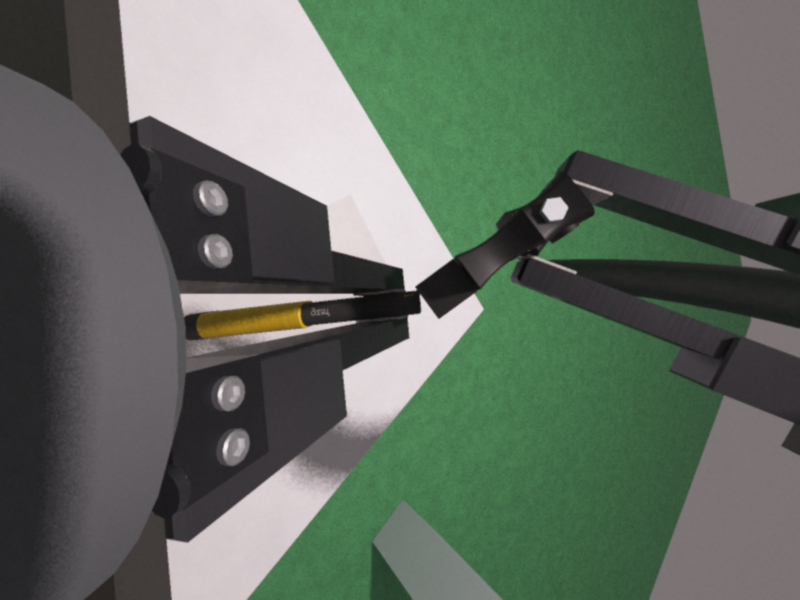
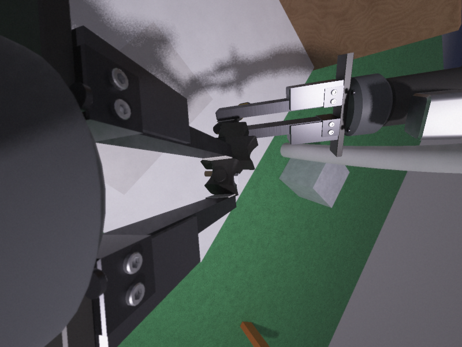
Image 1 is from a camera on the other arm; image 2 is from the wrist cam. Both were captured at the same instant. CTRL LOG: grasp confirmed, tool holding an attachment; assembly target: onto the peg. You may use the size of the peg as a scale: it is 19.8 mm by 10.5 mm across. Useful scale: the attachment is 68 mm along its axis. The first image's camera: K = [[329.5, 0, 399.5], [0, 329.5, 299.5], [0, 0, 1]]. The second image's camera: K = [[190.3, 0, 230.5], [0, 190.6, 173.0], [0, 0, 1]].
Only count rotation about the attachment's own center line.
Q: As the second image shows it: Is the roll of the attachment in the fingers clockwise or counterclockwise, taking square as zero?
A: Clockwise
